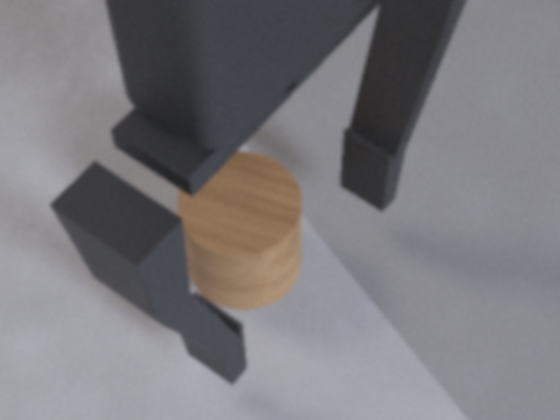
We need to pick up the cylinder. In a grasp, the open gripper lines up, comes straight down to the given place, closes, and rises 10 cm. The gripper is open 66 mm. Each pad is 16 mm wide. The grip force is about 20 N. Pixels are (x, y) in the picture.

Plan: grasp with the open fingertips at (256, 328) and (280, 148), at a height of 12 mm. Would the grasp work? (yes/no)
yes
